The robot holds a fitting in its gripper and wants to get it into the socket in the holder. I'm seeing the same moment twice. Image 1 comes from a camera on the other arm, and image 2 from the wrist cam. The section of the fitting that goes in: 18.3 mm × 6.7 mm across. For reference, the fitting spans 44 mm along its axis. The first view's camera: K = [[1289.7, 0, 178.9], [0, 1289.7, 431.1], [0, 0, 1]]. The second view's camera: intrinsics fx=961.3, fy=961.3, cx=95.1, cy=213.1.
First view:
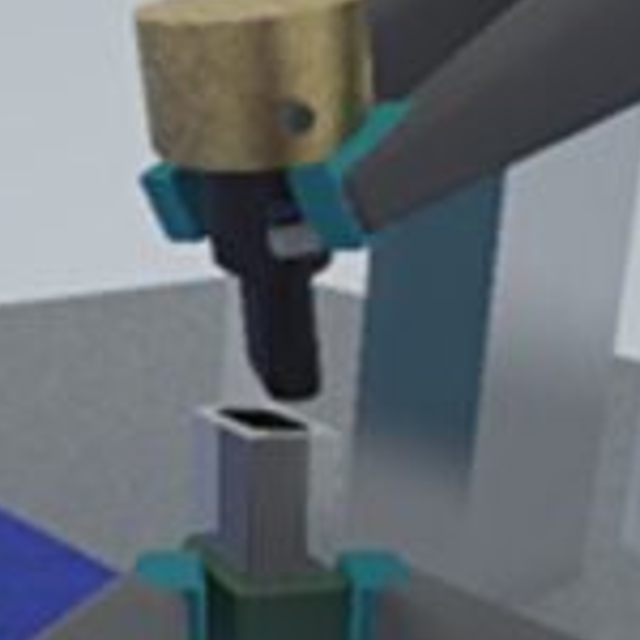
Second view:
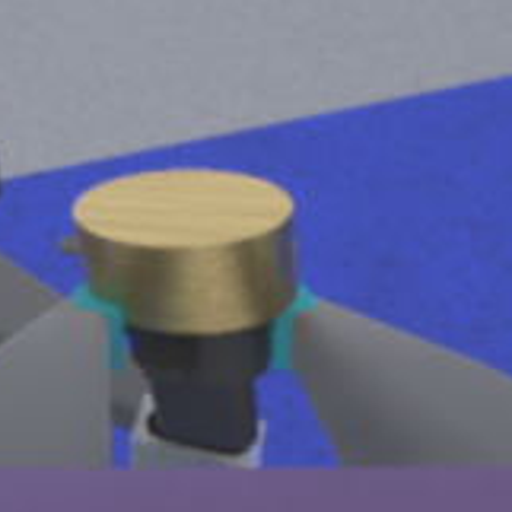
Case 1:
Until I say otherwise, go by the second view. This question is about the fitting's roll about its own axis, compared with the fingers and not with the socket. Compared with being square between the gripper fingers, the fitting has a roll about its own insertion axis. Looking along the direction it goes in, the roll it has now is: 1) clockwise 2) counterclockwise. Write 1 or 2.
1
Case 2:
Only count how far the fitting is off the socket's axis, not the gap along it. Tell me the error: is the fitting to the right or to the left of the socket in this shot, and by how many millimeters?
To the right, 1.7 millimeters
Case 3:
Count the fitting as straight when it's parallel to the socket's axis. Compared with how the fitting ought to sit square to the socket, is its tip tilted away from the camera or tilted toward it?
Toward it
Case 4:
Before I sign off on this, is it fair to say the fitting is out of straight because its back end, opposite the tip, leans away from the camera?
Yes
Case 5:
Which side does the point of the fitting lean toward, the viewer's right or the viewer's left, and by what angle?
The viewer's right, 11°
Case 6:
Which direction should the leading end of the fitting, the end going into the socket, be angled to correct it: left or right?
left
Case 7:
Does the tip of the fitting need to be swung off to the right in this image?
No.
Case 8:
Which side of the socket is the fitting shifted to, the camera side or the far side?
The camera side, 3.7 mm.
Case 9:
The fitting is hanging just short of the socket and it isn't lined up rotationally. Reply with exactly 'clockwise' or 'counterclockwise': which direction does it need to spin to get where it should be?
counterclockwise
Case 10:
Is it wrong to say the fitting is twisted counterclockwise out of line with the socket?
Yes
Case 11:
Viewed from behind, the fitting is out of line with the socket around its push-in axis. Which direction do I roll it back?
Counterclockwise
